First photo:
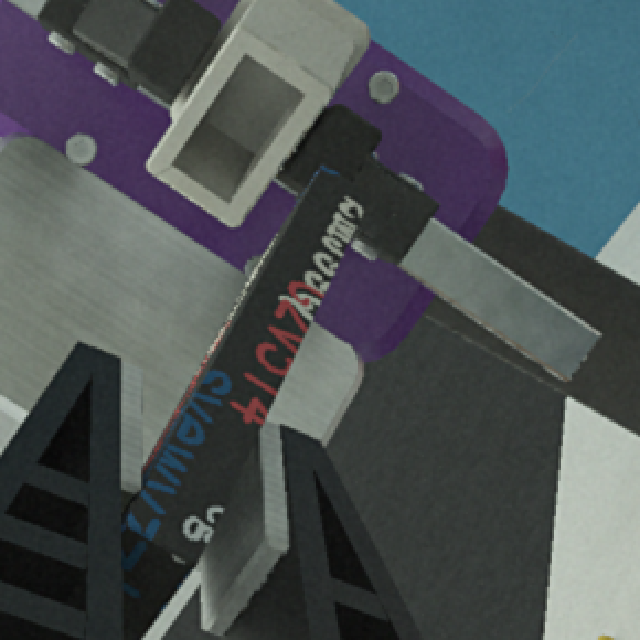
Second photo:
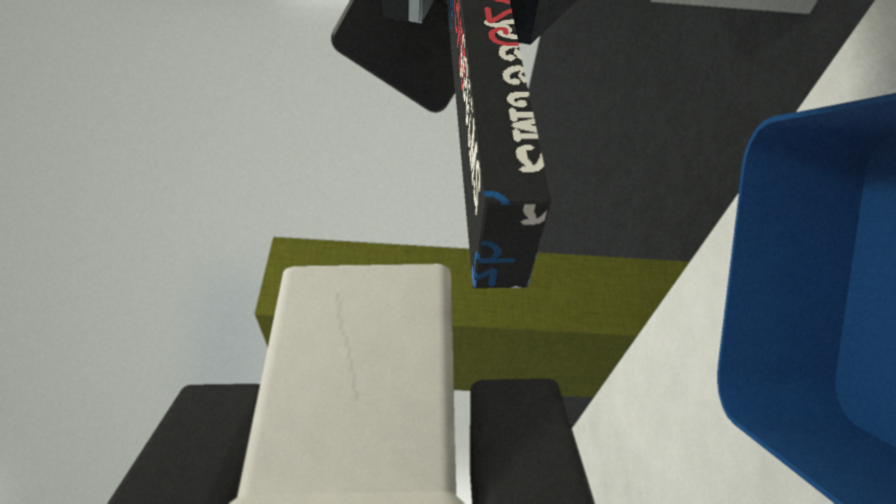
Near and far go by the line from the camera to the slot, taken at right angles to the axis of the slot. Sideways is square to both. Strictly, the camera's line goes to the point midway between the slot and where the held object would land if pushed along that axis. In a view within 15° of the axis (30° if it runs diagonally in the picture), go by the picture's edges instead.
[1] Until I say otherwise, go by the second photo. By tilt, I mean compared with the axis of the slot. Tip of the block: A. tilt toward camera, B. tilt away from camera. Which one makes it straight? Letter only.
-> A
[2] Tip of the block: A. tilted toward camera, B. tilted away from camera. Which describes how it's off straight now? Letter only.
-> B
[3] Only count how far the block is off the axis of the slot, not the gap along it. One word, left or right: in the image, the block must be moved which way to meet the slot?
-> left
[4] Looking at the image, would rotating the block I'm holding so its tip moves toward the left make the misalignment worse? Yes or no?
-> No
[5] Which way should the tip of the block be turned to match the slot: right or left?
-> Left
